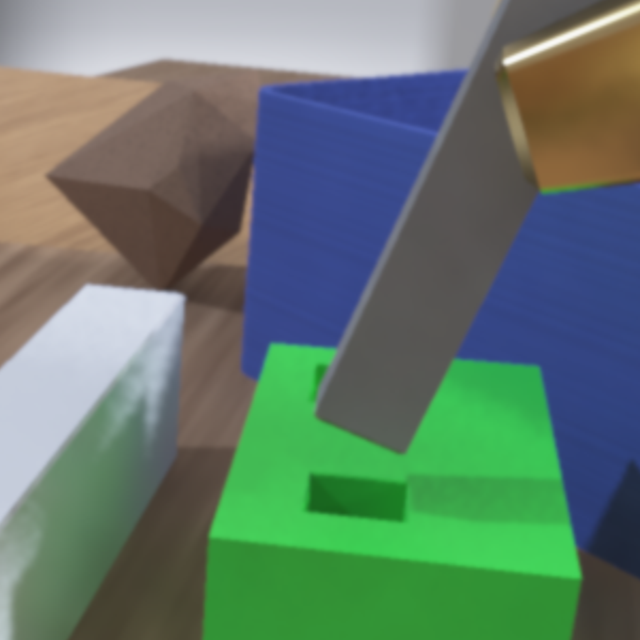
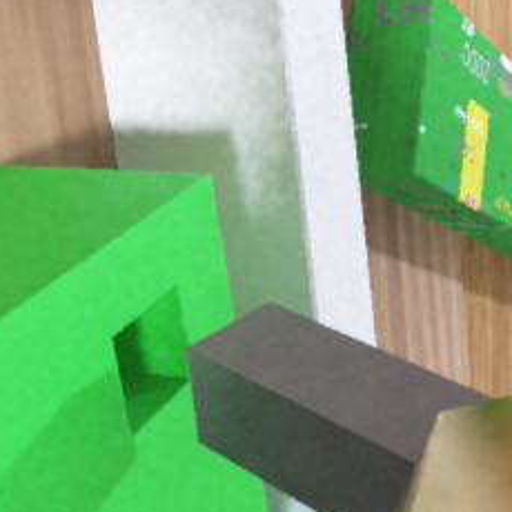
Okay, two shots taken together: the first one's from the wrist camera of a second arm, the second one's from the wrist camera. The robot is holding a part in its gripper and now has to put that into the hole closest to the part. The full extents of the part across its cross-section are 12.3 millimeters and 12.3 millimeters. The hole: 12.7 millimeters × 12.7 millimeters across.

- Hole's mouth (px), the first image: (357, 496)
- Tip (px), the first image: (358, 424)
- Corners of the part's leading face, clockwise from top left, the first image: (321, 394), (399, 428), (399, 454), (316, 419)
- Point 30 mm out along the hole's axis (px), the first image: (380, 272)
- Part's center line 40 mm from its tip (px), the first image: (503, 127)
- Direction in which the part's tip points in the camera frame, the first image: [-0.35, 0.86, 0.38]
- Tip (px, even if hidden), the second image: (231, 368)
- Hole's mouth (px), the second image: (155, 359)
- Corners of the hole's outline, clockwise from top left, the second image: (113, 338), (176, 285), (193, 378), (133, 437)
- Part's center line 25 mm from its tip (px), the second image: (393, 450)
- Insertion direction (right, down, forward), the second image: [-0.92, 0.00, 0.39]
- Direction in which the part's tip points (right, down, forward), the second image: [-0.76, -0.16, 0.63]
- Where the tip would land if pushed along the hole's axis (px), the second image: (159, 360)
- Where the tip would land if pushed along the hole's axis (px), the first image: (351, 494)

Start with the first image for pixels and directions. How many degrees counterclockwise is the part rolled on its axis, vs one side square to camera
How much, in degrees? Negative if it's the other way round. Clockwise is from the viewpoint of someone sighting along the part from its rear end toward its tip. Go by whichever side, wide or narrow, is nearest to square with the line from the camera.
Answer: +5.9

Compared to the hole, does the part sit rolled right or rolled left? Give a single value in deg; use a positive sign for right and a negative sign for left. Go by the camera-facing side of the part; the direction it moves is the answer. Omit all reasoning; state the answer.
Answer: 0.0

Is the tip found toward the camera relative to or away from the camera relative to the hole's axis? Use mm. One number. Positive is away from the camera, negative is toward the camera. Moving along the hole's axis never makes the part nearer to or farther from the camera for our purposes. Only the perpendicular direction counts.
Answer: +0.5

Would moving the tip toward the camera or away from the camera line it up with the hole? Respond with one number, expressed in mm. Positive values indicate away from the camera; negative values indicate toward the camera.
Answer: -0.5

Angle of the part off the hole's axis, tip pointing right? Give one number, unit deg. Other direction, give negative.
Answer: -19.1

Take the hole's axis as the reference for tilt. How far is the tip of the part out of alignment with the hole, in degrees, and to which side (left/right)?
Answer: 19.1 degrees, left

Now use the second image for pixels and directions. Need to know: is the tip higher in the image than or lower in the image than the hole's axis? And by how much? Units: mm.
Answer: 0.0 mm

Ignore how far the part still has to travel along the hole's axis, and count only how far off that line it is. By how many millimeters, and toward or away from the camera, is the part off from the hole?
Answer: 0.9 mm away from the camera.

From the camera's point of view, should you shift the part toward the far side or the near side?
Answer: The near side

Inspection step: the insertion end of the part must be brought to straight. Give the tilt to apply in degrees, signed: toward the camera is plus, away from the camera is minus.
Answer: 13.7°

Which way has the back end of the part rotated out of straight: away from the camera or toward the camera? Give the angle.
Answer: Toward the camera, 13.7°
